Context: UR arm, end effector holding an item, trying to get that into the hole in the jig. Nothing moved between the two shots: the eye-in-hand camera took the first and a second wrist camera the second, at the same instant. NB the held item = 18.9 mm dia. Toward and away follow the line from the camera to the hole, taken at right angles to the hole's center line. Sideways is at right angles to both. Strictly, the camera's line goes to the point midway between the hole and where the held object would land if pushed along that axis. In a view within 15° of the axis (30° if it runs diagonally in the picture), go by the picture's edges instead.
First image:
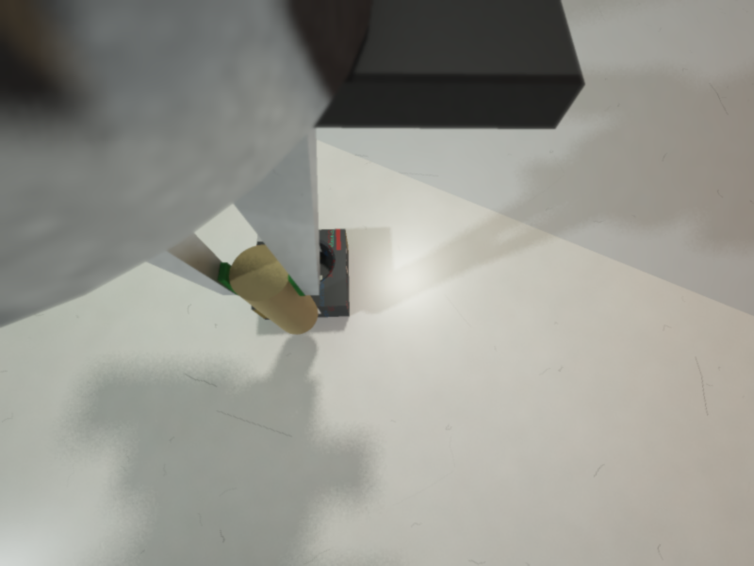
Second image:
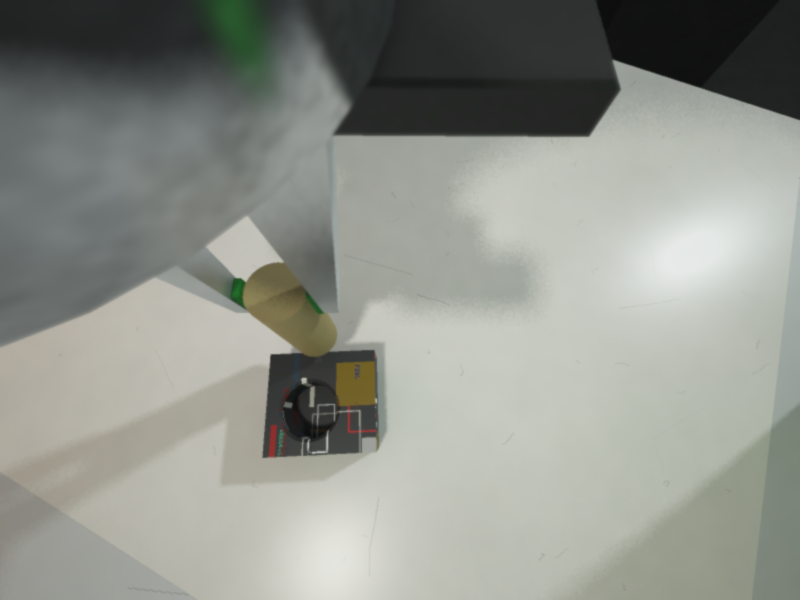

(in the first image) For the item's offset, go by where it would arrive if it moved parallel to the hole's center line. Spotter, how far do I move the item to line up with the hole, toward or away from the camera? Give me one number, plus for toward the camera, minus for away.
-24.8 mm
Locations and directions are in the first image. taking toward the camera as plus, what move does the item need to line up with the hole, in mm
-24.8 mm
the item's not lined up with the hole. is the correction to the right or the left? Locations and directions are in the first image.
to the right
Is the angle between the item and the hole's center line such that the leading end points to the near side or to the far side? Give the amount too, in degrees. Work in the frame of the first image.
0°
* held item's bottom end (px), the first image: x=297, y=314
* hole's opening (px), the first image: x=310, y=260
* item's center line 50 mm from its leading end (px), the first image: x=264, y=277
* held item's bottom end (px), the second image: x=315, y=335
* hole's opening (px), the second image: x=309, y=409
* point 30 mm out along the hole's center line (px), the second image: x=289, y=406
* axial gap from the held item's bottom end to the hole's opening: 8.3 mm
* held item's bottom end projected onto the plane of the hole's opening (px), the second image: x=319, y=339
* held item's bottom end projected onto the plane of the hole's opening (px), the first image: x=301, y=318
